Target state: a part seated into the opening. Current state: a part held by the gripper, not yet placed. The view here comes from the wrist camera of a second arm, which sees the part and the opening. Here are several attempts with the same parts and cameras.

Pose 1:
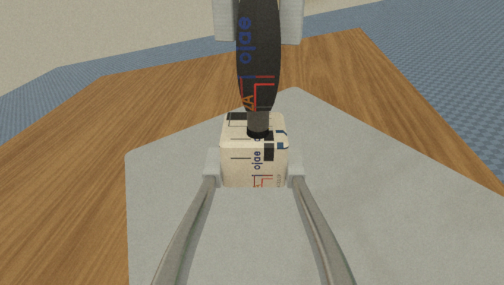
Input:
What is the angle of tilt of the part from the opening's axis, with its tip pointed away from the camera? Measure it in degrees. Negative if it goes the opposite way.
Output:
0
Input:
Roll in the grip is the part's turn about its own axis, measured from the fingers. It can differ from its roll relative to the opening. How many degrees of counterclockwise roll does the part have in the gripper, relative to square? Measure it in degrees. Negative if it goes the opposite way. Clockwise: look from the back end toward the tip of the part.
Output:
+14
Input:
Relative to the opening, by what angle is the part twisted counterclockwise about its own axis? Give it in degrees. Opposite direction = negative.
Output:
0
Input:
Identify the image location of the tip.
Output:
[258, 123]
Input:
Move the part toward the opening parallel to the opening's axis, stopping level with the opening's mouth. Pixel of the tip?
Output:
[258, 127]
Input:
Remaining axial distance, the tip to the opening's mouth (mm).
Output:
2.8 mm

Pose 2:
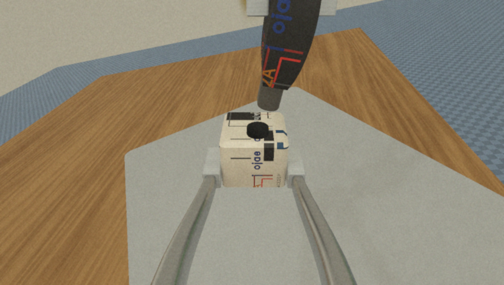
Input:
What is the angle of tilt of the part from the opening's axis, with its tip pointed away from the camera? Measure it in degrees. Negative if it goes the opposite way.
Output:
0
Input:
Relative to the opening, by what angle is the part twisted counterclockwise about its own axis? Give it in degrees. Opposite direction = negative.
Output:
0
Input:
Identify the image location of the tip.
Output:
[267, 103]
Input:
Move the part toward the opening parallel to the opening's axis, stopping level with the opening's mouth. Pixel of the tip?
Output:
[266, 125]
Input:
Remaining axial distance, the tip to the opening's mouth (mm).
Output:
14.4 mm

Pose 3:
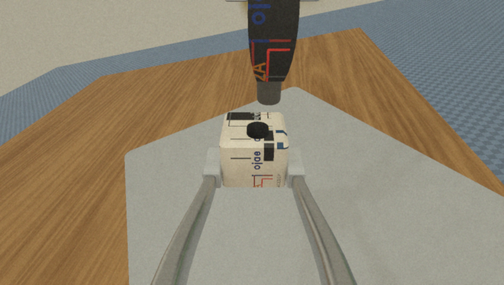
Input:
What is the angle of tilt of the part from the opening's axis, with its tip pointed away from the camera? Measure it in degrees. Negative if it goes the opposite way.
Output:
+4
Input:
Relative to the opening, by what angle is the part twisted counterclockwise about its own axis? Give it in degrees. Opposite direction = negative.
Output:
-1
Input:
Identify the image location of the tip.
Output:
[268, 96]
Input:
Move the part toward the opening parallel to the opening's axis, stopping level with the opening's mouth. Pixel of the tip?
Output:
[267, 130]
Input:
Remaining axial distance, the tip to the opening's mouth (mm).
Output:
21.0 mm

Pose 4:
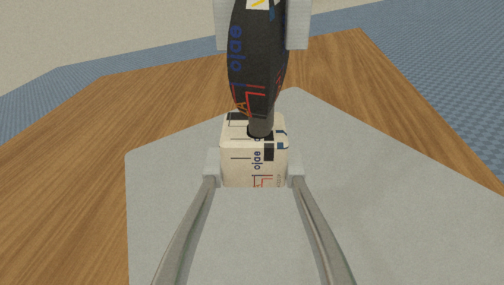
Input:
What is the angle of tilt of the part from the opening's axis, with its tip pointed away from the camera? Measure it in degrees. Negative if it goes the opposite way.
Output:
+3
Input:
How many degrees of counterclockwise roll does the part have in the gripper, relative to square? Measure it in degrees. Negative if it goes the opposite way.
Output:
-17
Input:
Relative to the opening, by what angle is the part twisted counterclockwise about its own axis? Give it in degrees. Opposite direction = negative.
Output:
-17
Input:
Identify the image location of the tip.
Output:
[261, 128]
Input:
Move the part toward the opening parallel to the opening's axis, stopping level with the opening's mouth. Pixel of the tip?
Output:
[261, 130]
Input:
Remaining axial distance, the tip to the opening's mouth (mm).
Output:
1.2 mm

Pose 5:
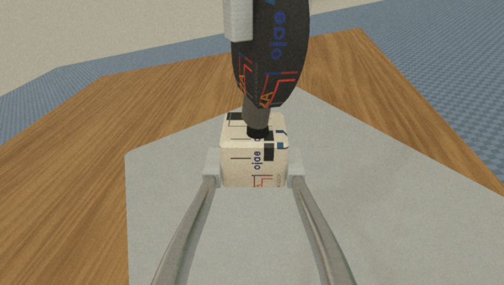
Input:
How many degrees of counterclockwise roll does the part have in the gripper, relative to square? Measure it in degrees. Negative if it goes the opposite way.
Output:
0
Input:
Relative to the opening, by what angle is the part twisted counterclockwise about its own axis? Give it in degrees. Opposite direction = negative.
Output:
+25
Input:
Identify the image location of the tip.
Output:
[254, 120]
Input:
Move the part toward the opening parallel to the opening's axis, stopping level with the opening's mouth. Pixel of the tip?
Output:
[254, 129]
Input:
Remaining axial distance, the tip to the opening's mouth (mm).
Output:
5.8 mm

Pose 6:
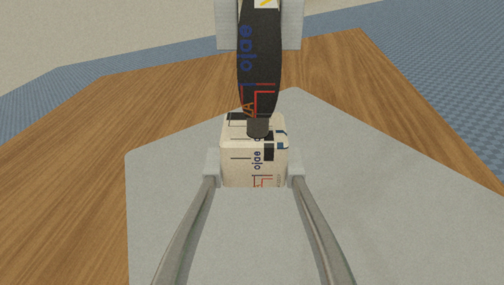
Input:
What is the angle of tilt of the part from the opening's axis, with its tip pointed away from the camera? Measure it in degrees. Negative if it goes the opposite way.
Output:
0
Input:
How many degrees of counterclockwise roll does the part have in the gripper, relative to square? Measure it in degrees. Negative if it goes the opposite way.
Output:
0
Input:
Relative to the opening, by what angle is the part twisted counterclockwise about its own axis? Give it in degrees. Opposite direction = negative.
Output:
0
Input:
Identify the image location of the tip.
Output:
[257, 129]
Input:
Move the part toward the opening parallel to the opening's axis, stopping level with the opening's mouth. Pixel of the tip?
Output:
[257, 129]
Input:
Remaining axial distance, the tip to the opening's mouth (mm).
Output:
0.1 mm

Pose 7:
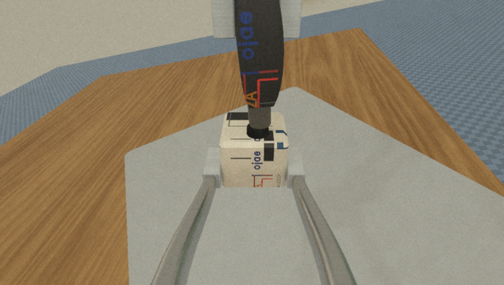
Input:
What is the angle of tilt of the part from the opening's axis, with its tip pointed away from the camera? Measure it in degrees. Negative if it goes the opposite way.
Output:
0
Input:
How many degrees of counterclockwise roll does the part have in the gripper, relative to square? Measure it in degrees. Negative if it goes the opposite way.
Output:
+5
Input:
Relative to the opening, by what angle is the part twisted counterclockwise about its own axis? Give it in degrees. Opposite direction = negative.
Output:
+5
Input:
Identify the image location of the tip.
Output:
[259, 120]
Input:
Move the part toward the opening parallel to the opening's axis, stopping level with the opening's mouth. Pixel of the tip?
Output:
[259, 128]
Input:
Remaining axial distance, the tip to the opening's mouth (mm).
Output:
5.1 mm

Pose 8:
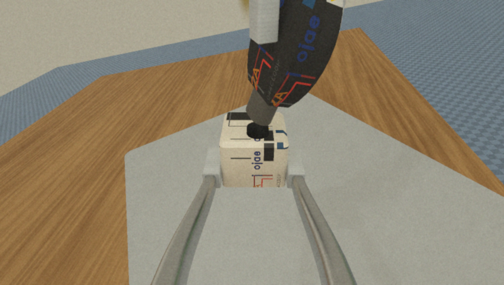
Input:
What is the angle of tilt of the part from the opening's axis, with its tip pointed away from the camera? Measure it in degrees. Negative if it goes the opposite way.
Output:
0
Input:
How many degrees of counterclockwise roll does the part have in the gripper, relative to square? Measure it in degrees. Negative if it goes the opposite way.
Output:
+1
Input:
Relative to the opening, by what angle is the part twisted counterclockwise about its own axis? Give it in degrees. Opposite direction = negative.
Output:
+24
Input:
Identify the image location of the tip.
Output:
[257, 116]
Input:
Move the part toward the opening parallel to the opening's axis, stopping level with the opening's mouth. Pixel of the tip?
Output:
[257, 128]
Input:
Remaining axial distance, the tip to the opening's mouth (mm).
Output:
7.7 mm
